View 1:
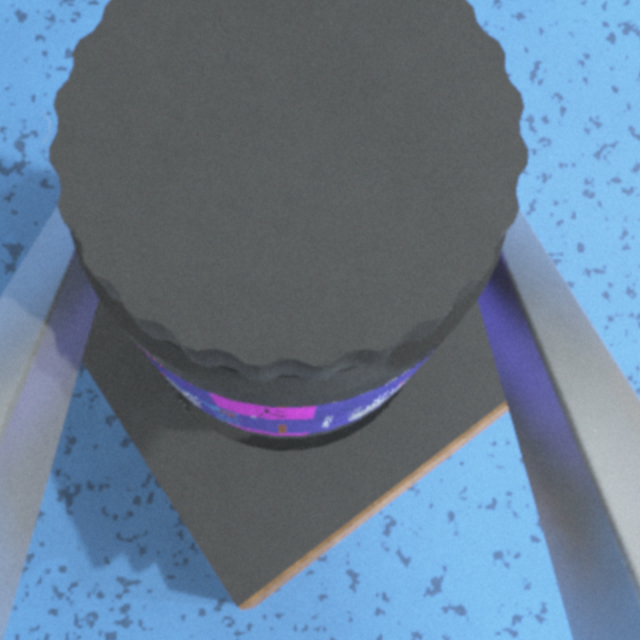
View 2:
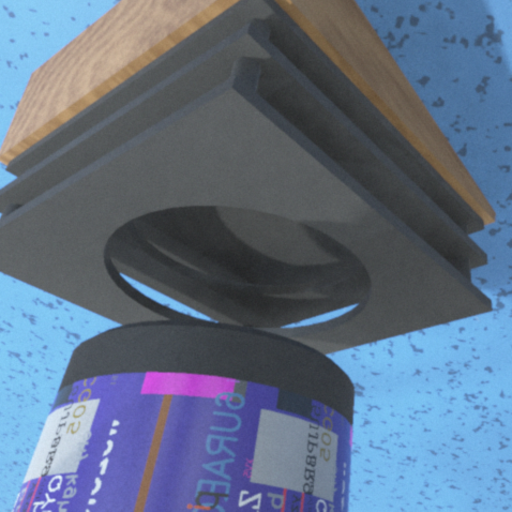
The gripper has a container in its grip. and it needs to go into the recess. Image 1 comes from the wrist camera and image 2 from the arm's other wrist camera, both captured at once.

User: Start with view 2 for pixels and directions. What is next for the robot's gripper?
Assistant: It's lined up and straight, so slide it straight in.
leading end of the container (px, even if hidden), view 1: [287, 291]
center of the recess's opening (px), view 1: [286, 308]
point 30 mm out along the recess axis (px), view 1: [286, 277]
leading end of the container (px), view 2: [219, 375]
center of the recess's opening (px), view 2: [241, 283]
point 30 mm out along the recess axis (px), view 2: [216, 405]
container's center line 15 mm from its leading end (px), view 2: [204, 447]
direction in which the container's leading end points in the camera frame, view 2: [0.03, -0.79, 0.62]
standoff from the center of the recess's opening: 24.0 mm
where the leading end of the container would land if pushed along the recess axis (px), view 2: [239, 280]
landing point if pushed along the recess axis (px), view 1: [287, 315]
